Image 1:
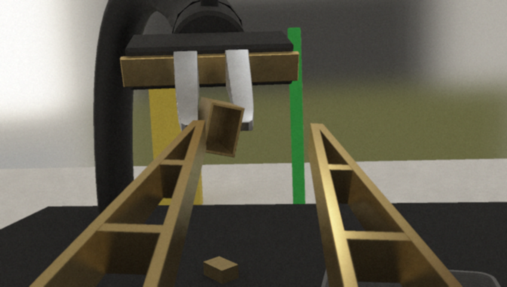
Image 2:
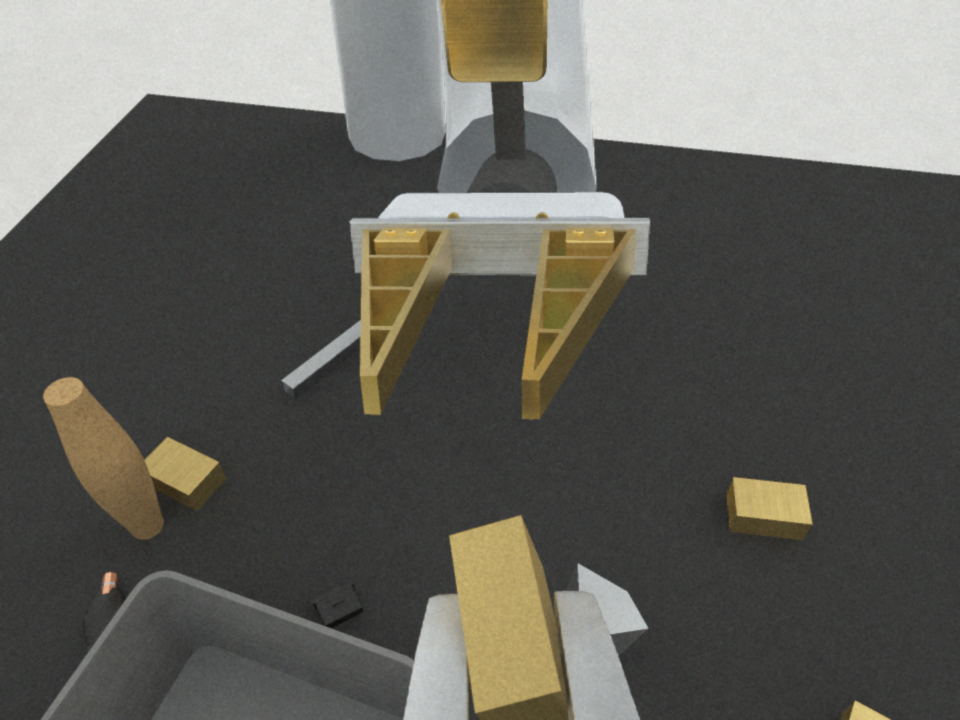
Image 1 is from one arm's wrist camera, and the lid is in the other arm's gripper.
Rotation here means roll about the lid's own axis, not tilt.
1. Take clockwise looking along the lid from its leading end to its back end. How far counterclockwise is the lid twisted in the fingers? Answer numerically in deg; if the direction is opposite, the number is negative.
-14
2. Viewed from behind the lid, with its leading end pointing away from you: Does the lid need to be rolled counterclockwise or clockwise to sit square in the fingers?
Clockwise
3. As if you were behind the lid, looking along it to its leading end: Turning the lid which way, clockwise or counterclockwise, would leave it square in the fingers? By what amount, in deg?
14 degrees clockwise
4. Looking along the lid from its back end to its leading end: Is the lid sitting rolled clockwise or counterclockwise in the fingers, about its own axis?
Counterclockwise
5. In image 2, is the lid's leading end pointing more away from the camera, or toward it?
Away
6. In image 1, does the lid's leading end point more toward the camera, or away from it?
Toward
